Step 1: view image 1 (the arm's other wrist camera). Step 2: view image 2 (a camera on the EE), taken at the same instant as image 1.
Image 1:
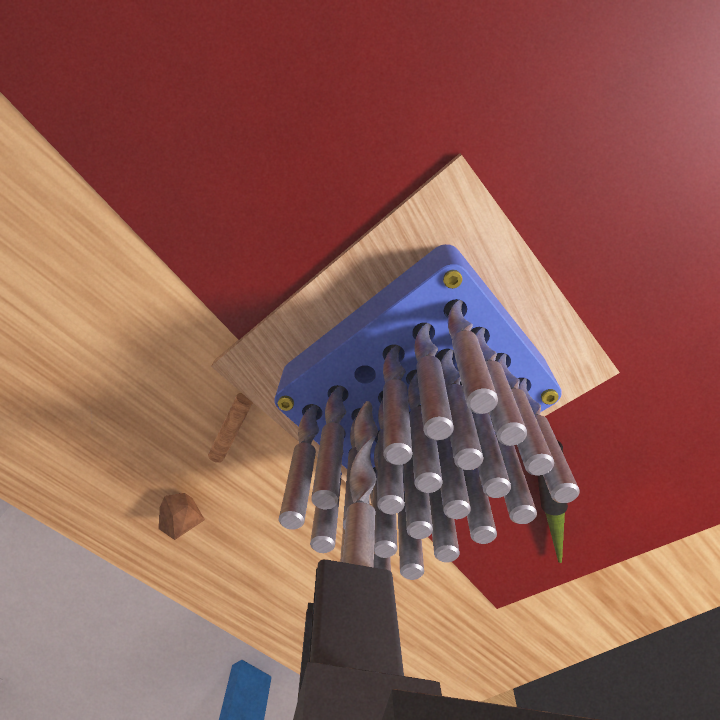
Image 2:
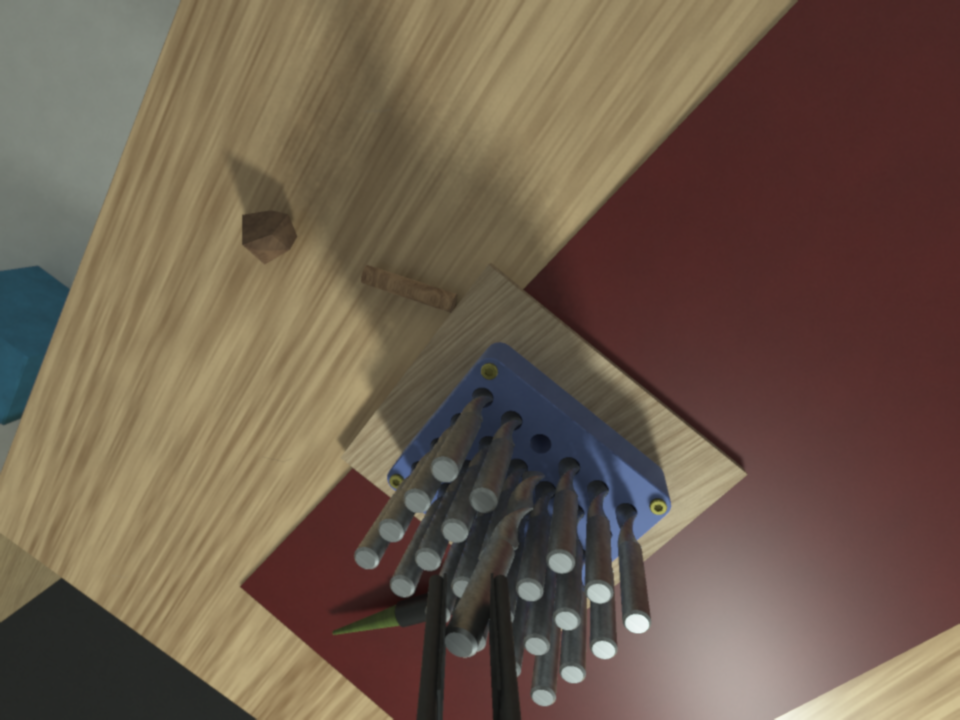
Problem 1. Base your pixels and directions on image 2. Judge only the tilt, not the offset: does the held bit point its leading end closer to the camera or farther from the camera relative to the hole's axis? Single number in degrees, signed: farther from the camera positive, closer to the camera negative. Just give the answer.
-1.2
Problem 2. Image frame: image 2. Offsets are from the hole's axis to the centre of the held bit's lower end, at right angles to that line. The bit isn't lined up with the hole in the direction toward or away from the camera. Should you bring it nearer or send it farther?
Nearer
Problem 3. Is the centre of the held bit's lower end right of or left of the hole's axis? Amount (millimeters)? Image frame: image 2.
left, 0.1 mm
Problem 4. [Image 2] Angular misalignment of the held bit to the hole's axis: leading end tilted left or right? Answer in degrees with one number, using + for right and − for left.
+6.2
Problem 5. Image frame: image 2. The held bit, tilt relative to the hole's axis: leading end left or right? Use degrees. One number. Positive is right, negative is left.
+6.2
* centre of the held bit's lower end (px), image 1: (367, 409)
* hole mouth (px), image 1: (365, 374)
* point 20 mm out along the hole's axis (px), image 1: (363, 403)
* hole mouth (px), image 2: (540, 443)
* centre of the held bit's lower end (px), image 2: (533, 475)
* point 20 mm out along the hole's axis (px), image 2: (535, 468)
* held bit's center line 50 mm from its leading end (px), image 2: (494, 563)
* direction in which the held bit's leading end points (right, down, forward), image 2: [0.30, -0.29, 0.91]
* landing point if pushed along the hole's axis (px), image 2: (539, 447)
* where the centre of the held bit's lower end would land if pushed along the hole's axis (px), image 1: (368, 375)
